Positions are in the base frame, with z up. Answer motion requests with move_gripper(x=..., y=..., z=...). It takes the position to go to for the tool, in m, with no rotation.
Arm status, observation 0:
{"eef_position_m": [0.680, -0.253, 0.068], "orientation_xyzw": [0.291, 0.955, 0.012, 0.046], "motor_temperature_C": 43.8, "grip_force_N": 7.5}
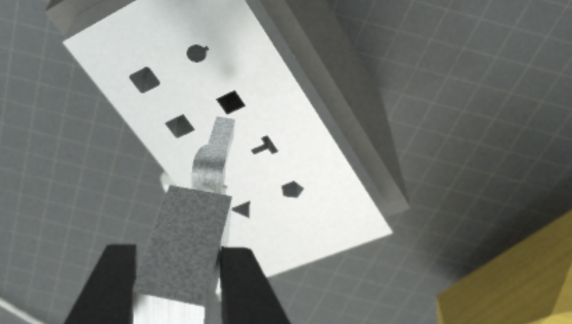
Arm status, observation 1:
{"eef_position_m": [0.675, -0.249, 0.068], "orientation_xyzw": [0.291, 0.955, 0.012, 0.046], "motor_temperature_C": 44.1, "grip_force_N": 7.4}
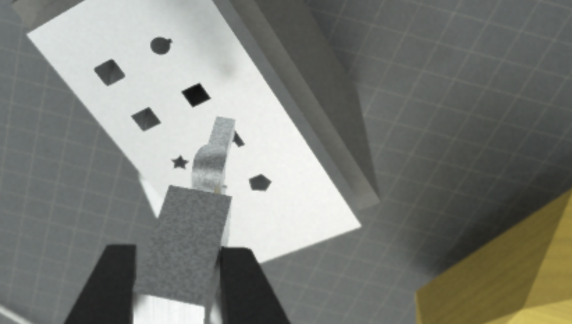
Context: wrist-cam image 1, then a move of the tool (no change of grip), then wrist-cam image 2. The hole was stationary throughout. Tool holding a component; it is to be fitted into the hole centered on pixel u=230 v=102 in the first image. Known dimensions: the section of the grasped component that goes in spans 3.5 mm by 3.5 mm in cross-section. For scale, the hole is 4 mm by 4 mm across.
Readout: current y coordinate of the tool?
-0.249
